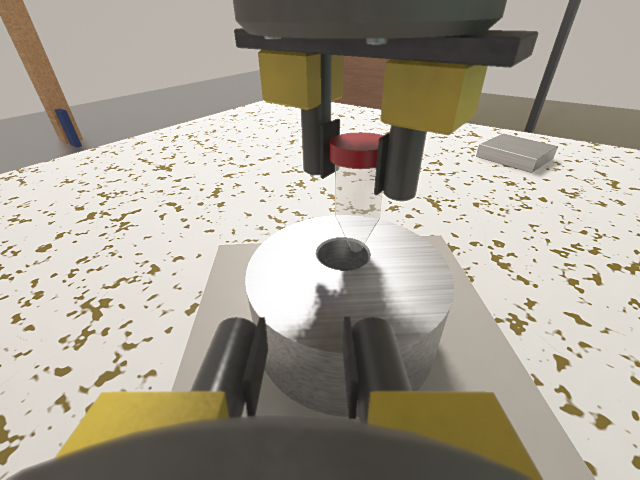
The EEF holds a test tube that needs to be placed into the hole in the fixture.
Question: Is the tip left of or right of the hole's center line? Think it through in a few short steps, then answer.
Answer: Tip at (356, 248), hole at (342, 252)
Gap along the axis ≈ 0.2 mm
Pushed straight in, it lands at (356, 249)
Its miss has a component of 13.0 px right
Scale that way ≈ 2.21 px/mm
Offset = 13.0 / 2.21 = 5.9 mm
Answer: right

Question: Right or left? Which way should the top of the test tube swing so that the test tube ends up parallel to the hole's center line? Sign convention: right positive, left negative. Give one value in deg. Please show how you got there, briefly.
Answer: Tip at (356, 248)
30 mm back along its center line: (358, 188)
If it were straight, that would be at (359, 189)
The difference has a component of 1.3 px left
At about 2.48 px/mm, that's 1.3 / 2.48 = 0.5 mm
Its top leans asin(0.5 / 30) = 1° that way, so its tip points right
Answer: 1

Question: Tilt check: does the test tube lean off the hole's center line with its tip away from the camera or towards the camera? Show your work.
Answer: If it were straight, the test tube would be seen about 53° from end-on
It's seen about 55° from end-on
Its top leans 55 - 53 = 2° away from the camera, so its tip points towards the camera
Answer: towards

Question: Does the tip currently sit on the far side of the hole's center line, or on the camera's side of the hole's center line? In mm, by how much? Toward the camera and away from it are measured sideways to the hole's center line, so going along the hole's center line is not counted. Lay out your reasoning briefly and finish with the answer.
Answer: Tip at (356, 248), hole at (342, 252)
Gap along the axis ≈ 0.2 mm
Pushed straight in, it lands at (356, 249)
Its miss has a component of 4.0 px away from the camera
Scale that way ≈ 1.33 px/mm
Offset = 4.0 / 1.33 = 3.0 mm
Answer: 3.0 mm to the far side
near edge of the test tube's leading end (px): (356, 252)
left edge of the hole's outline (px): (317, 251)
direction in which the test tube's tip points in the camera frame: [0.03, 0.84, 0.55]
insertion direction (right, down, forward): [0.01, 0.81, 0.58]
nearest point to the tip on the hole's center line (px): (342, 252)
